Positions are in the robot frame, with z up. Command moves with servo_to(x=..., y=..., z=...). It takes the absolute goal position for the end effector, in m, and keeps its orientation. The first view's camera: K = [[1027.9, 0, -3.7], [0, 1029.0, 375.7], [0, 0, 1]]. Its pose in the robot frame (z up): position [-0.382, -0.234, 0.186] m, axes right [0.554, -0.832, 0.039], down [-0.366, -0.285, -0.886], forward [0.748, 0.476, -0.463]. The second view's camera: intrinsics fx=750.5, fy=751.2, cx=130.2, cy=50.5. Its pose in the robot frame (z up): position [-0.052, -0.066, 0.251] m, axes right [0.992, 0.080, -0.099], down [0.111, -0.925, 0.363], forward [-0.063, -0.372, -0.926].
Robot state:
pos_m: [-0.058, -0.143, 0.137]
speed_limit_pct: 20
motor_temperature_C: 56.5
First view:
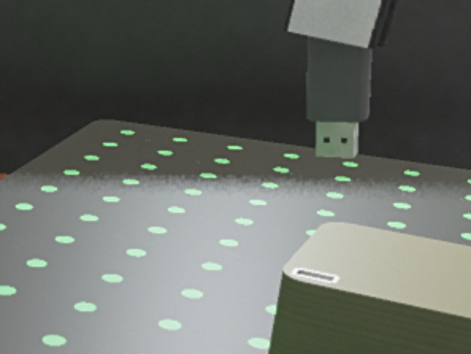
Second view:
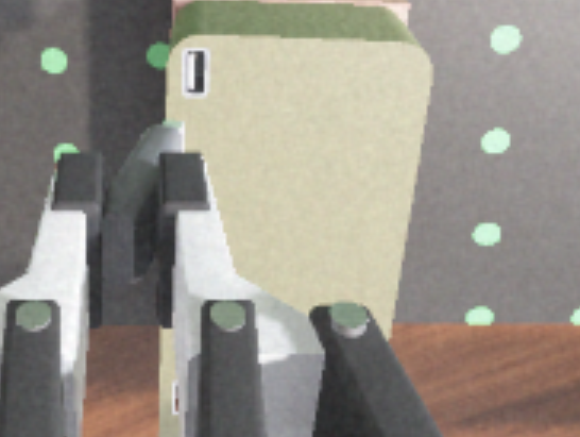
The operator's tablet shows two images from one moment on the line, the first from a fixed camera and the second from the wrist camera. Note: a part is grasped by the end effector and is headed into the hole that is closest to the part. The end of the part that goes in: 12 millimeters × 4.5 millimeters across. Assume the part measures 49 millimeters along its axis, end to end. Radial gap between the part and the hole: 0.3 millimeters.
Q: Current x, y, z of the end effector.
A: [-0.058, -0.143, 0.137]

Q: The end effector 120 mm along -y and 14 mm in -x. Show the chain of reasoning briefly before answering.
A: Now at [-0.058, -0.143, 0.137]
Move by [-0.014, -0.120, 0.000]
x: -0.058 - 0.014 = -0.072
y: -0.143 - 0.120 = -0.263
z: 0.137 + 0.000 = 0.137
Final answer: servo_to(x=-0.072, y=-0.263, z=0.137)
